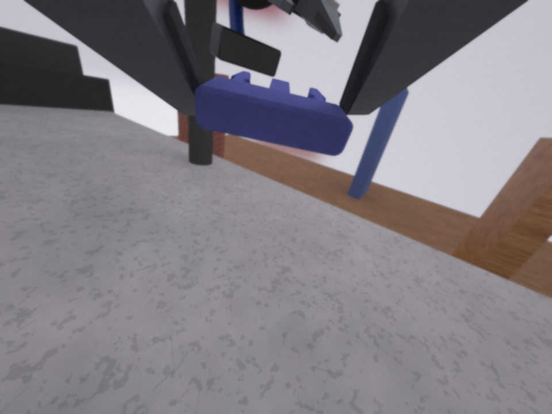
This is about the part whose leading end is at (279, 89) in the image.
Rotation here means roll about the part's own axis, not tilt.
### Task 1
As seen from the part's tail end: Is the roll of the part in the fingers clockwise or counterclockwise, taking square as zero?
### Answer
clockwise
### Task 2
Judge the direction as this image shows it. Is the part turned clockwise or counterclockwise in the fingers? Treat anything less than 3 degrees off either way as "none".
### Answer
clockwise
